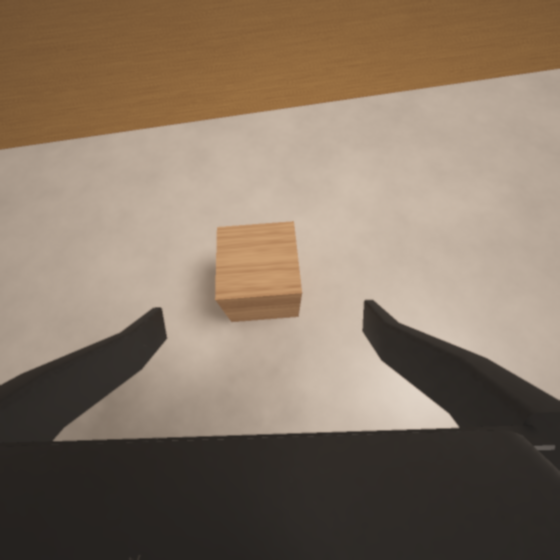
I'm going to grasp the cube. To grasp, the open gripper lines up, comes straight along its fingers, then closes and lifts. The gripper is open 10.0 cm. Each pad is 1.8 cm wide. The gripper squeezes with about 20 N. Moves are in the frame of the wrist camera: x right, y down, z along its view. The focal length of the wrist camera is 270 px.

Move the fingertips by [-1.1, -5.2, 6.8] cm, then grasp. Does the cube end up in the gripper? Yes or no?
Yes
